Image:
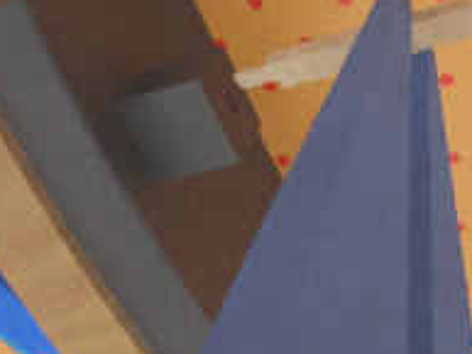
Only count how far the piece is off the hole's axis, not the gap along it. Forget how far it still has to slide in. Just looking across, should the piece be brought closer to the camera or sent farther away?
farther away

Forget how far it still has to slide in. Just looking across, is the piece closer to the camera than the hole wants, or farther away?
closer

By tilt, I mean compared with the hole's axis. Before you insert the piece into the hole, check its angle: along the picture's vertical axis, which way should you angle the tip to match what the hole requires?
Down

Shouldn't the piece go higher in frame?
No

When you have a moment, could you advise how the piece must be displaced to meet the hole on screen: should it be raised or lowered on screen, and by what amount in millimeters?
Lowered, 3.0 mm
